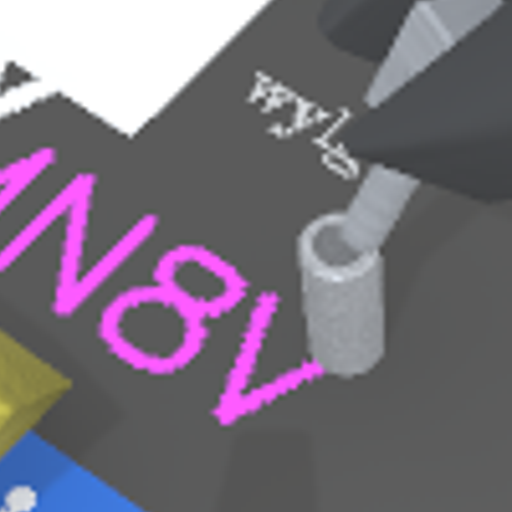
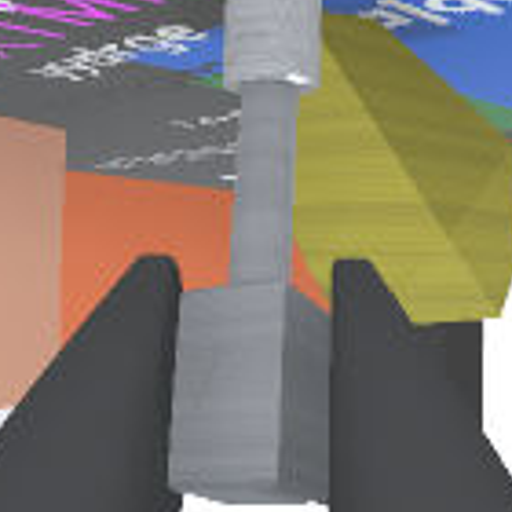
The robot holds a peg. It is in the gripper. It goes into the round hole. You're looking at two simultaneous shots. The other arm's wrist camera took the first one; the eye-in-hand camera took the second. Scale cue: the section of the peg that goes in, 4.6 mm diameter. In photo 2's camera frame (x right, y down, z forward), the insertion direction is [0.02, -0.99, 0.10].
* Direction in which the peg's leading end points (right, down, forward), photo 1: [-0.35, 0.53, 0.77]
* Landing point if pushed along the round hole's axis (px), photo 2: [270, 83]
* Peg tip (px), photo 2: [269, 96]
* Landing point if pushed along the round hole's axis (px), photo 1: [361, 241]
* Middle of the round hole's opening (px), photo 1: [338, 244]
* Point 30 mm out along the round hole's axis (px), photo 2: [264, 445]
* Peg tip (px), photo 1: [360, 235]
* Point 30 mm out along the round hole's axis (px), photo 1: [322, 55]
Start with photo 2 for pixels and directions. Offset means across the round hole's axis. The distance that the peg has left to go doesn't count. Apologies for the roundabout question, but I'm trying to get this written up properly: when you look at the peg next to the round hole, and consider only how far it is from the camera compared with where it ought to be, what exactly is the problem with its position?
It's too close to the camera
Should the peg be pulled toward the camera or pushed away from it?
pushed
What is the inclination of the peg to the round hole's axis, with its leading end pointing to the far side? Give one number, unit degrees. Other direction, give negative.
22
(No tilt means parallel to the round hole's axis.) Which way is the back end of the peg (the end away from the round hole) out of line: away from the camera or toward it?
Toward it
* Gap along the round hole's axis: 1.1 mm
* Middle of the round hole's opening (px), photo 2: [271, 88]
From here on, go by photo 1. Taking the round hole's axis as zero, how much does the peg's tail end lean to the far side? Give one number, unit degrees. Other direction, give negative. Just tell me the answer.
3
